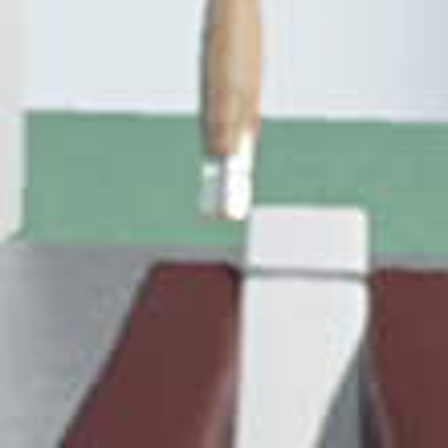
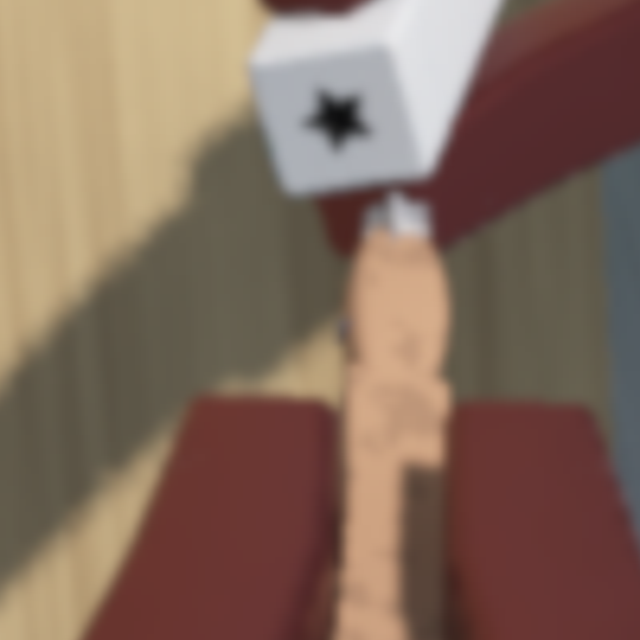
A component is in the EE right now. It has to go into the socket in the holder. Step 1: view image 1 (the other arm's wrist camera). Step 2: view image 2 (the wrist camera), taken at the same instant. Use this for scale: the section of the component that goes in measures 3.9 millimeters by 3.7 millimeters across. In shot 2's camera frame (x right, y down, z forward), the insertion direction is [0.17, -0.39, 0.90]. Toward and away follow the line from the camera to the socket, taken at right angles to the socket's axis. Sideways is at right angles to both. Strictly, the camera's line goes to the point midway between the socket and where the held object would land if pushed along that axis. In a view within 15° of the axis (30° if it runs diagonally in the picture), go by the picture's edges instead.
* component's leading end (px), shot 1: [222, 216]
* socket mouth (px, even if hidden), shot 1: [304, 241]
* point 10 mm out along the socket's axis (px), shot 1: [307, 154]
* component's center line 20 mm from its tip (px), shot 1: [233, 26]
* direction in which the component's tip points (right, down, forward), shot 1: [-0.03, 0.86, -0.50]
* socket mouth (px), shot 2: [337, 119]
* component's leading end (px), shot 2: [396, 215]
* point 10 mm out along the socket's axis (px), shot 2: [306, 184]
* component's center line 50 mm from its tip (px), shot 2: [386, 598]
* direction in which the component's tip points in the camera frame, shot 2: [0.00, -0.35, 0.94]
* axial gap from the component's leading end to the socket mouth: 0.7 mm
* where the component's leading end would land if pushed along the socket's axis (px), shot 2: [398, 211]
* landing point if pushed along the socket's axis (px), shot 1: [221, 222]
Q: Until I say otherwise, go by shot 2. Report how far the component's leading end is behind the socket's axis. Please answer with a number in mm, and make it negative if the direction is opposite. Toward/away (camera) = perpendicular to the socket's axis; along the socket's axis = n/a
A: 4.6
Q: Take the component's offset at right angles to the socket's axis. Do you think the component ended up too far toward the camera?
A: No
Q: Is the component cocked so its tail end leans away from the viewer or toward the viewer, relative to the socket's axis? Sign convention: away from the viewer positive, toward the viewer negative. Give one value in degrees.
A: -6
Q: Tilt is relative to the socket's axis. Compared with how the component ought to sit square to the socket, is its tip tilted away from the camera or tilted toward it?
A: Away from the camera
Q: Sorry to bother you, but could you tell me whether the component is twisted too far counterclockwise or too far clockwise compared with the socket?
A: Clockwise
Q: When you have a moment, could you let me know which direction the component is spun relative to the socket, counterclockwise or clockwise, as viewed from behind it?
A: Clockwise
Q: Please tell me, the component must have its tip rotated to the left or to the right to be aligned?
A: To the right.
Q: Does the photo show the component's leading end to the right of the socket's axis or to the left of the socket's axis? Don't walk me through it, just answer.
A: right
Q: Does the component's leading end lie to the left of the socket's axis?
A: no
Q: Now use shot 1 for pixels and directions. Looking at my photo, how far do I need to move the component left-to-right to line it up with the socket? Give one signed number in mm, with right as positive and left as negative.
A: +7.6 mm
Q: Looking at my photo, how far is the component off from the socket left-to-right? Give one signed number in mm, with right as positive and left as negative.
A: -7.6 mm
